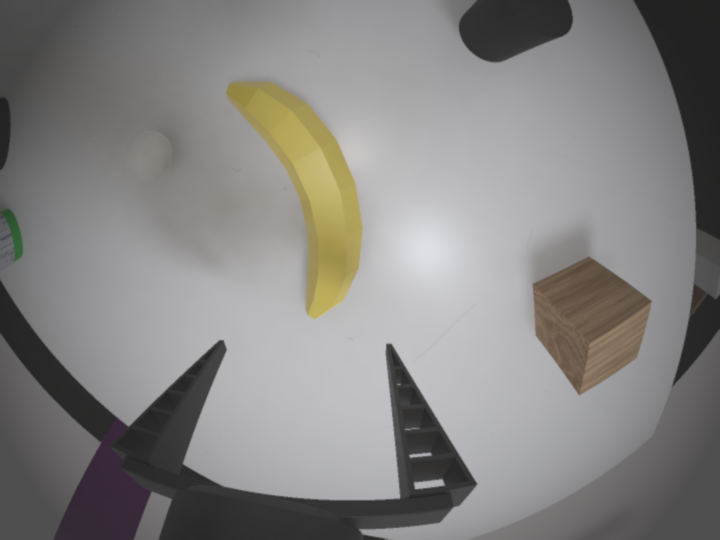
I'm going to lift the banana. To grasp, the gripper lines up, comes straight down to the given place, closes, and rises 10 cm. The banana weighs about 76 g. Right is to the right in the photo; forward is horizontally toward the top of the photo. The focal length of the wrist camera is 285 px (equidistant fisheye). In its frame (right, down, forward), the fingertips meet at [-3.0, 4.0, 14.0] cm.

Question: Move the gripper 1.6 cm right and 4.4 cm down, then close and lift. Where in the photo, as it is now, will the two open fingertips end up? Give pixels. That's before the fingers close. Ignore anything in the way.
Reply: [271, 304] and [404, 303]

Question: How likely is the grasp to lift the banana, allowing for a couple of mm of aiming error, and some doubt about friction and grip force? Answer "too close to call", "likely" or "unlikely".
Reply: too close to call

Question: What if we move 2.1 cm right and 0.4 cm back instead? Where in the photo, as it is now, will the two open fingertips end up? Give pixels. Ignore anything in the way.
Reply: [262, 352] and [424, 352]

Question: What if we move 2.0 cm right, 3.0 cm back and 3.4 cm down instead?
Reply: [280, 349] and [408, 348]

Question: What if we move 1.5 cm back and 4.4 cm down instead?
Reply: [253, 321] and [378, 322]

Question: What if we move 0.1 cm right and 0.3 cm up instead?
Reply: [224, 348] and [387, 352]
